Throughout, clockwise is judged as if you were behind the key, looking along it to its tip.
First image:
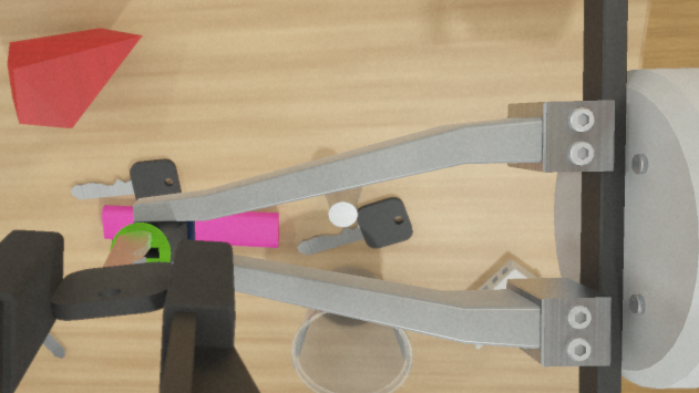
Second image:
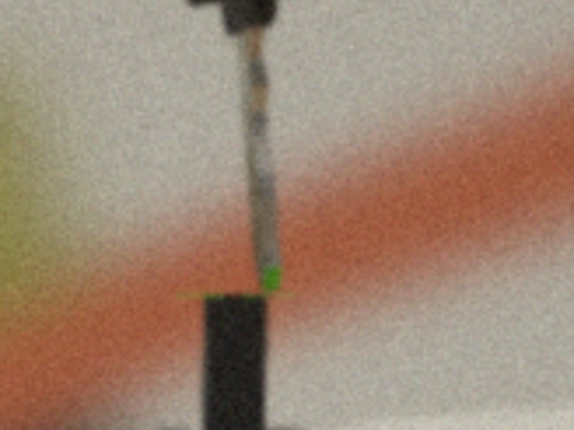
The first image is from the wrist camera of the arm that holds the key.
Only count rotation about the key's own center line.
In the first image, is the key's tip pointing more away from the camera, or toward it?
away
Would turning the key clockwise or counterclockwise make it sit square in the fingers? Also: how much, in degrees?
clockwise, 10 degrees
